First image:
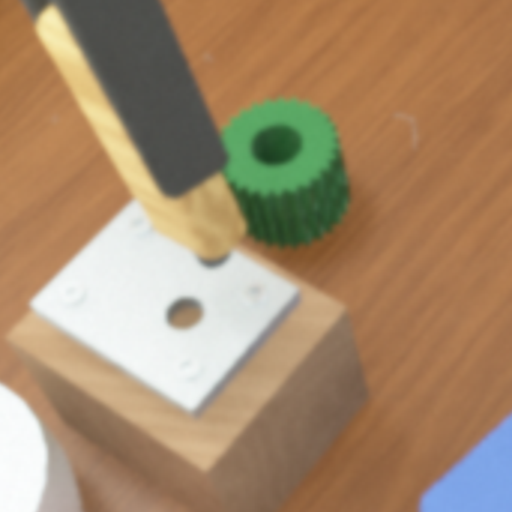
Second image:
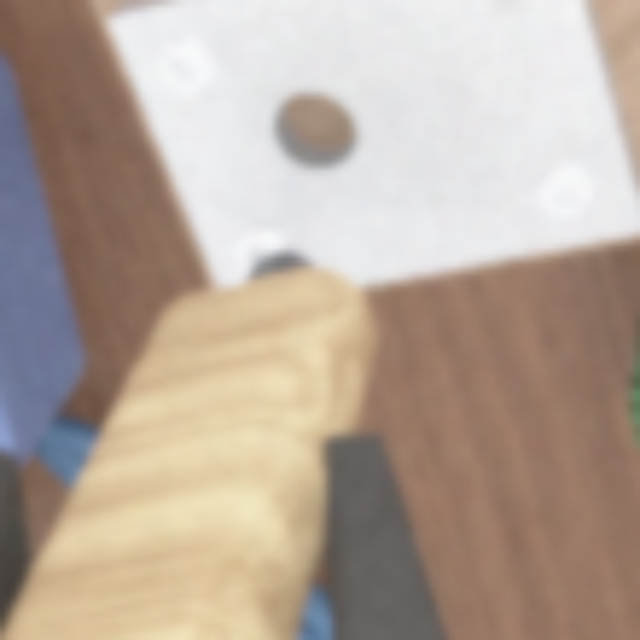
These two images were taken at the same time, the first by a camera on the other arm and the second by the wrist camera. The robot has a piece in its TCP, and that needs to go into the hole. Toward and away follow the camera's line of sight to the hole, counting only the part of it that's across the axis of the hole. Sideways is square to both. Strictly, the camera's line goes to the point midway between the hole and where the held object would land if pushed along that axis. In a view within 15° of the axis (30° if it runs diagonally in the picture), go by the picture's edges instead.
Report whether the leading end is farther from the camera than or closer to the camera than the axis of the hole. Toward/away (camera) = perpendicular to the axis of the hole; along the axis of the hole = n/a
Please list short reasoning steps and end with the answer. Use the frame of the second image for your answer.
The second image: leading end at (286, 283), hole at (315, 131)
The first image: leading end at (214, 254), hole at (184, 313)
Let g be the gap along the axis, d the offset away from the second image's camera, and s the offset to the right in the second image
s ≈ 3.7 mm
In the second image it looks 12.2 mm out along the axis: 0.49 g + 0.87 d - 0.02 s = 12.2
In the first image it looks 7.3 mm out along the axis: 0.57 g - 0.2 d + 0.8 s = 7.3
Solving: g = 10.5 mm, d = 8.2 mm
Answer: Farther
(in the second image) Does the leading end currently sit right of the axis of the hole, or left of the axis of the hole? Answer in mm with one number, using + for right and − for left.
3.7
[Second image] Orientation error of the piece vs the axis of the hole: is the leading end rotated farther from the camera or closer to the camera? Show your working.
Leading end at (286, 283)
30 mm back along its center line: (209, 484)
If it were straight, that would be at (180, 504)
The difference has a component of 29.7 px closer to the camera
At about 11.14 px/mm, that's 29.7 / 11.14 = 2.7 mm
Its tail end leans asin(2.7 / 30) = 5° that way, so its leading end points farther from the camera
Answer: Farther
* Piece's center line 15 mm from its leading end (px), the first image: (187, 203)
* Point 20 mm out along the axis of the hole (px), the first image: (156, 250)
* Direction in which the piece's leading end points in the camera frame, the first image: [0.15, 0.56, 0.82]
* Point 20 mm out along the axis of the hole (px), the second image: (254, 245)
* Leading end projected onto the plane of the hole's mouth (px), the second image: (316, 222)
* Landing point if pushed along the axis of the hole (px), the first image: (227, 287)
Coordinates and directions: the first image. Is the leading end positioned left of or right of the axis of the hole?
Right
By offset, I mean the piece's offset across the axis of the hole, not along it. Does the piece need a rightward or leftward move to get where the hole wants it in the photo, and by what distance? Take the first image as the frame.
Leftward, 8.7 mm
